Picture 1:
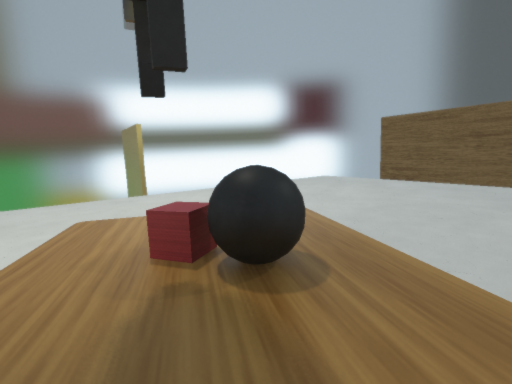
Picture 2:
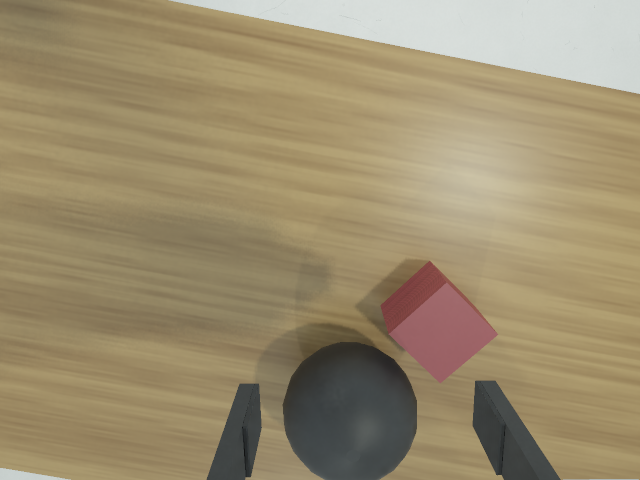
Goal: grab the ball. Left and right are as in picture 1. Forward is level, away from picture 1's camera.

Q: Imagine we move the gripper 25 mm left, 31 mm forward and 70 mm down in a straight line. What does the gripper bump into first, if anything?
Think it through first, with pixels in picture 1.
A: Path of the gripper's tip: [160, 85] to [147, 199]
Height above the table: 115 mm to 45 mm
Nothing is in the way.
Answer: Nothing
